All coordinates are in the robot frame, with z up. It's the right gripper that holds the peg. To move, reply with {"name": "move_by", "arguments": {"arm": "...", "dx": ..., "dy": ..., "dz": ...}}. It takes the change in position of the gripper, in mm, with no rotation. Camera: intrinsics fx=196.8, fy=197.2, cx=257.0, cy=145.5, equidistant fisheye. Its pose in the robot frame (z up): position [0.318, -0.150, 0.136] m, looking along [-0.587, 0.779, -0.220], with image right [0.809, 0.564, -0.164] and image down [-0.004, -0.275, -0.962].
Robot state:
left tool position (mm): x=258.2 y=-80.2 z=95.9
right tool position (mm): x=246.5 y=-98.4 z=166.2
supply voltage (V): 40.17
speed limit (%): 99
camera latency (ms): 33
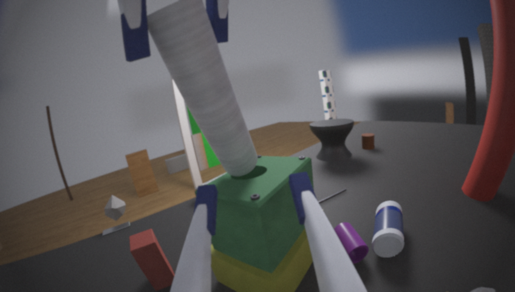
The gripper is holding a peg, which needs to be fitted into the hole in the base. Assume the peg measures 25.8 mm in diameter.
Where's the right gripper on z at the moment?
166.2
